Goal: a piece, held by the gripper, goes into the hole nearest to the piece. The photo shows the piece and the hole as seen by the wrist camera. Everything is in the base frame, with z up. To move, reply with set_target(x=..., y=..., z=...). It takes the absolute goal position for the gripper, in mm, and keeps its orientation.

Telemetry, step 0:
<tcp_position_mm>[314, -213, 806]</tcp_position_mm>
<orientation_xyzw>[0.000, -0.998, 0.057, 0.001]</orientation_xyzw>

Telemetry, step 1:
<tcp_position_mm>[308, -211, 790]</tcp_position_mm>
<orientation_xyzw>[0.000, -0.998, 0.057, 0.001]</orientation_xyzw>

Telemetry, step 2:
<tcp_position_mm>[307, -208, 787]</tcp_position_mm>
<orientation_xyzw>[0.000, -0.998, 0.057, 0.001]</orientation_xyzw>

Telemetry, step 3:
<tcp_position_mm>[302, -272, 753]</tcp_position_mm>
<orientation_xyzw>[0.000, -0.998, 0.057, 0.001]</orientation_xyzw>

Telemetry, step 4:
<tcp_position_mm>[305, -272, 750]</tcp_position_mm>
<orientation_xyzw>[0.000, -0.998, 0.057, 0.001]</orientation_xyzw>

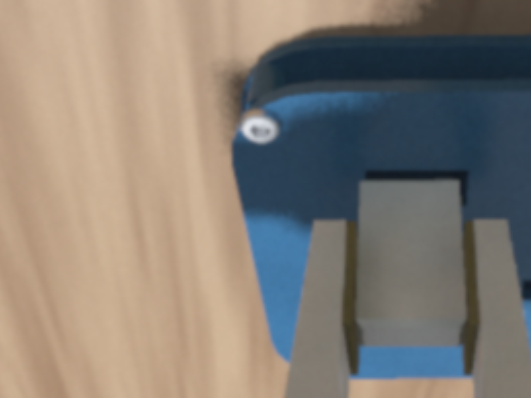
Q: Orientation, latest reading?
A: [0.000, -0.998, 0.057, 0.001]

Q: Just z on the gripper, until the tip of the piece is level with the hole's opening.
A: set_target(x=305, y=-272, z=750)
